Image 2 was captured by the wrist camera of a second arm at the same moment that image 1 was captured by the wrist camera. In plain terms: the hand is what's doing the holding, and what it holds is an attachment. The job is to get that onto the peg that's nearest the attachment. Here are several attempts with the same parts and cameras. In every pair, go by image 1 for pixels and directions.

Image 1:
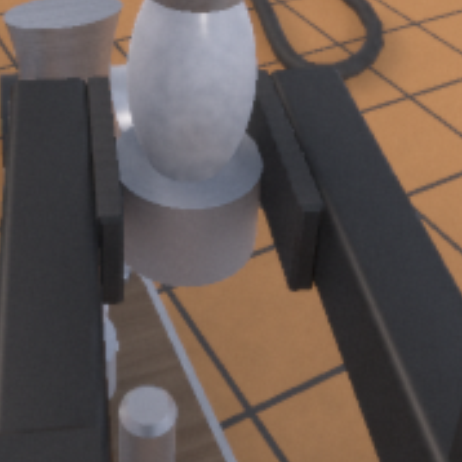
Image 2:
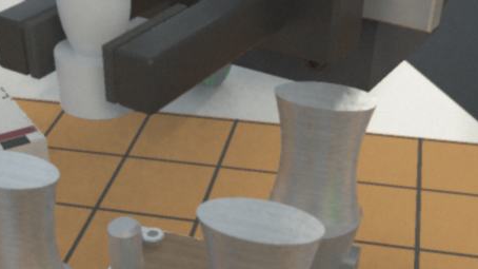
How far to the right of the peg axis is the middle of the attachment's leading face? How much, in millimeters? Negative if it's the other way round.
3.4

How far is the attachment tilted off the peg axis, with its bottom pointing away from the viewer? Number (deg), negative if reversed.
0
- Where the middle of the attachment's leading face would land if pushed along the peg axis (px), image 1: (175, 403)

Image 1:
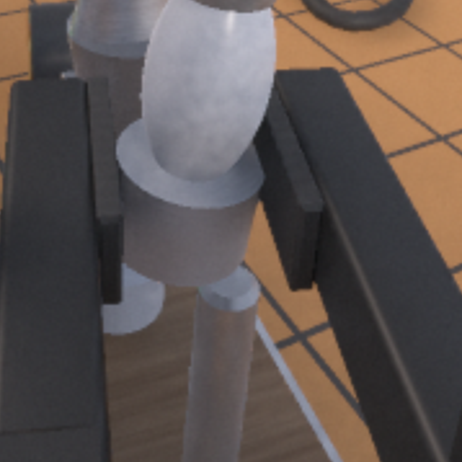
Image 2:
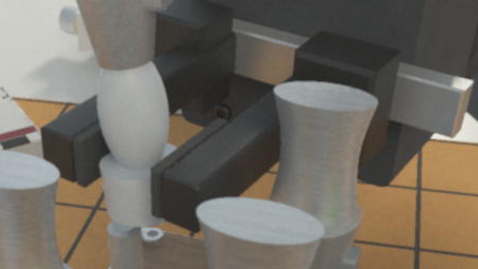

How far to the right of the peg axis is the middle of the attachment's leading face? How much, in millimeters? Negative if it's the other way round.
-6.6

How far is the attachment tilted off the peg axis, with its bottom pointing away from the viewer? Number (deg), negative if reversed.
-2
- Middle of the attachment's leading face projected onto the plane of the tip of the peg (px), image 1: (171, 281)

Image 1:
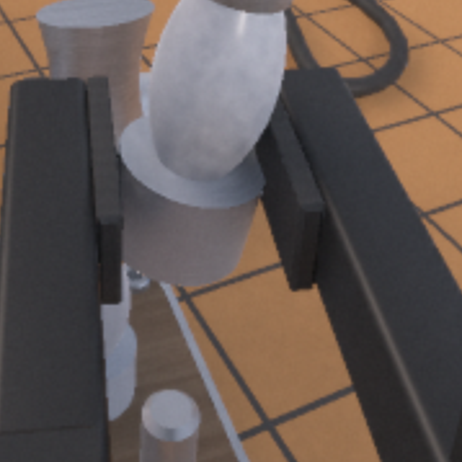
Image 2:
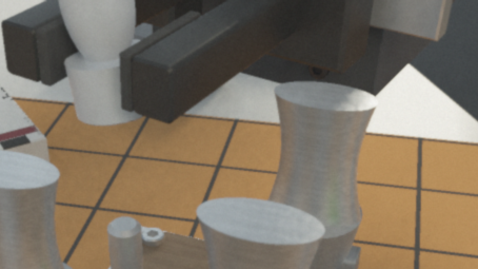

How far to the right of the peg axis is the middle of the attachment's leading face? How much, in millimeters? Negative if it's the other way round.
-1.3

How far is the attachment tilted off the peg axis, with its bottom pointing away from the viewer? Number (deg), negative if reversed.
-1
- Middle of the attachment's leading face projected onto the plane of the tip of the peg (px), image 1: (161, 405)

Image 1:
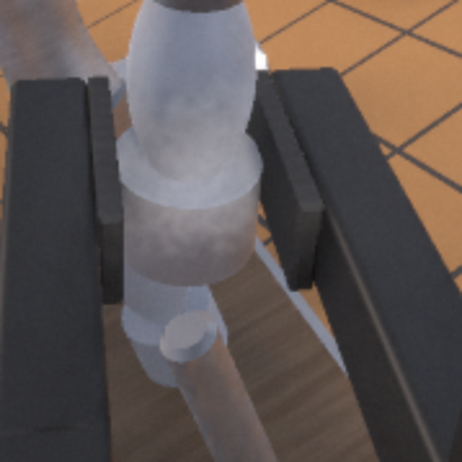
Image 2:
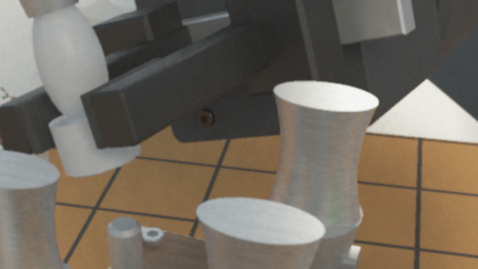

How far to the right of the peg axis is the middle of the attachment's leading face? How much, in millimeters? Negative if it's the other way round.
4.3

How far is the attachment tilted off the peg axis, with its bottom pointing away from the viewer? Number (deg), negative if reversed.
7
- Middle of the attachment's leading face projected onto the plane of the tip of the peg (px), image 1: (220, 318)
